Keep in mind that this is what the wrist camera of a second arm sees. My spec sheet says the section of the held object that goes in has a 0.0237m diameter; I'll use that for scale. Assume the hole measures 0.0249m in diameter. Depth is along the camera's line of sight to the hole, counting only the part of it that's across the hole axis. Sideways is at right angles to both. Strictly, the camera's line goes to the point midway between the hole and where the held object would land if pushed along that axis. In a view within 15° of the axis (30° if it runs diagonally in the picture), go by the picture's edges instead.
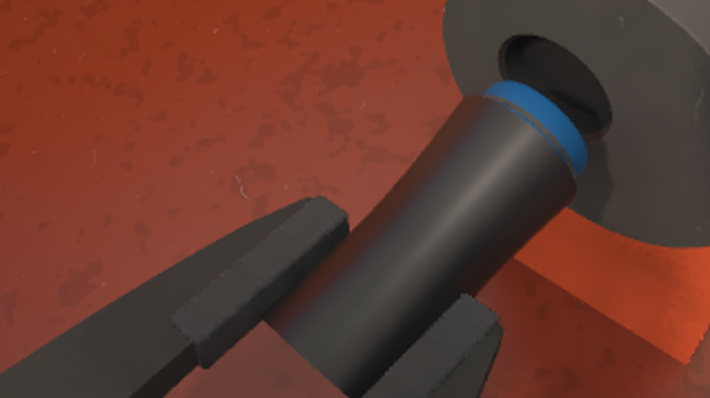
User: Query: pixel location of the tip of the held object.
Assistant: [540, 124]
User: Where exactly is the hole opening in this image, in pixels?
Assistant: [553, 89]
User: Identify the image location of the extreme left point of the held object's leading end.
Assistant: [497, 85]
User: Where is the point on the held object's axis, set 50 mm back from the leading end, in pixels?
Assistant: [363, 320]
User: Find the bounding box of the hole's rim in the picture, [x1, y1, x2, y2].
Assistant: [502, 38, 607, 137]
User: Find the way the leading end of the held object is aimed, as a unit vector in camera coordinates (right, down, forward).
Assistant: [0.63, -0.71, 0.32]
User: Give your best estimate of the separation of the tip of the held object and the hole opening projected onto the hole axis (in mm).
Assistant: 7.7 mm
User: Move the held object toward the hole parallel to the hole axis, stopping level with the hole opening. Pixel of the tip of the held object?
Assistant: [563, 99]
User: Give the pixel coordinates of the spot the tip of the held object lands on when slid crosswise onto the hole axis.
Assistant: [530, 114]
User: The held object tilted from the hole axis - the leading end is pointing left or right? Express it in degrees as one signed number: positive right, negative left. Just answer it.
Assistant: 1
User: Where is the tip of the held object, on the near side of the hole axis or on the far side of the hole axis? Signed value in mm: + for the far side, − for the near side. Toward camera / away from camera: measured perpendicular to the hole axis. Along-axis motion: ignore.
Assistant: 0.3
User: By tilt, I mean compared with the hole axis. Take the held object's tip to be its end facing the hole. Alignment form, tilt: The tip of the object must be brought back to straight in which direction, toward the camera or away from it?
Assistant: The tip must be brought back 8° away from the camera.
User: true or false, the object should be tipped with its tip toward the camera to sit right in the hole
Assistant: false
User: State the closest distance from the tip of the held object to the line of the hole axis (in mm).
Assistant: 2.7 mm
